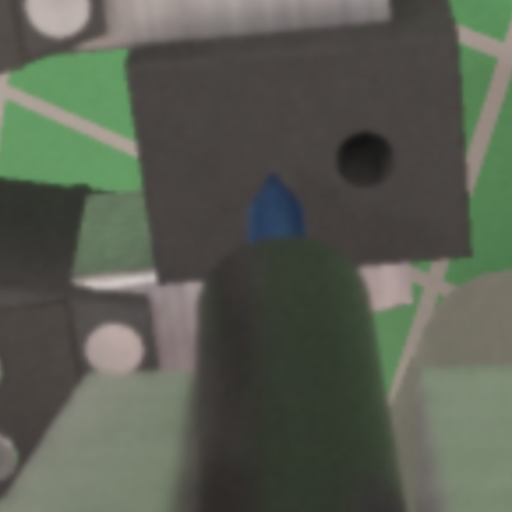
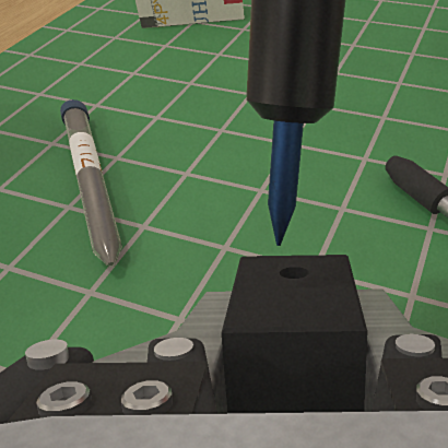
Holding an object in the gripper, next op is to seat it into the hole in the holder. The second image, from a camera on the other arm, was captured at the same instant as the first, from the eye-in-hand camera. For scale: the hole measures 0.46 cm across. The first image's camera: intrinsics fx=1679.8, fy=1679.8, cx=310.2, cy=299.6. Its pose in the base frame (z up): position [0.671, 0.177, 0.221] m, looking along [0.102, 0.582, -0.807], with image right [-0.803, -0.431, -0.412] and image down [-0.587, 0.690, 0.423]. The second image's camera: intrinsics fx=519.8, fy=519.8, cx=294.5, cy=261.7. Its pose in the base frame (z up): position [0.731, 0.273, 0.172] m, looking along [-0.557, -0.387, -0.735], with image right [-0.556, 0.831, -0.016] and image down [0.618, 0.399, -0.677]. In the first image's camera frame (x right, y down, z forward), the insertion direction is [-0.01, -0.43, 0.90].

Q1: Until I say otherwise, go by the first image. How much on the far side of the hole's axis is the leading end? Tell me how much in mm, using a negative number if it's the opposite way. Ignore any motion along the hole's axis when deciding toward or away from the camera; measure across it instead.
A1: -1.6

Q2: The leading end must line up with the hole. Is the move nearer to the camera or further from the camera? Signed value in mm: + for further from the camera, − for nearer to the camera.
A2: 1.6

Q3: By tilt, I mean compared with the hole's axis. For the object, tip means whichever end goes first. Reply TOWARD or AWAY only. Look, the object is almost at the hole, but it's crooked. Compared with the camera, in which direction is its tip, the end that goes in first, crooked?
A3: TOWARD

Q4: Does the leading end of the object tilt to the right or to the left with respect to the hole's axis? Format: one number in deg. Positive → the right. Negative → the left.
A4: -3

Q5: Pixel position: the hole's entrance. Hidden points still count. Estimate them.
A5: x=365, y=159

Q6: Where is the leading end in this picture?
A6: x=272, y=176

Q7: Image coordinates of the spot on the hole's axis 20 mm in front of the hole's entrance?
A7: x=376, y=267

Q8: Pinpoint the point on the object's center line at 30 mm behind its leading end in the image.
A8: x=292, y=415

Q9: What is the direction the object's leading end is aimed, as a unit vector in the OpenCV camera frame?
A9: [-0.06, -0.52, 0.86]

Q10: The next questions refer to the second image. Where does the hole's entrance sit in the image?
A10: x=294, y=272

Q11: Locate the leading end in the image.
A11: x=278, y=245

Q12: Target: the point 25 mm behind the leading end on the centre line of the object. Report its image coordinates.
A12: x=294, y=50

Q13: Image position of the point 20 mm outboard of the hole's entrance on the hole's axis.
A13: x=291, y=142

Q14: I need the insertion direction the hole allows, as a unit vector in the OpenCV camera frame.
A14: [0.02, 0.92, 0.38]

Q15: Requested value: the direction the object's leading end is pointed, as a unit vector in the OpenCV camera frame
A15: [-0.09, 0.93, 0.34]

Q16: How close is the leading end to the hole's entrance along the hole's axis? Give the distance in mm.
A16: 7.1 mm

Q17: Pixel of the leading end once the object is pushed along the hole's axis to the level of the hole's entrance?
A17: x=279, y=291

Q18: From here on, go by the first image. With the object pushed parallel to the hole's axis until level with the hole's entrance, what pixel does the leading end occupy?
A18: x=274, y=142

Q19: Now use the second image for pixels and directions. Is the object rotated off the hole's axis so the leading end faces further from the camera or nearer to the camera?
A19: nearer
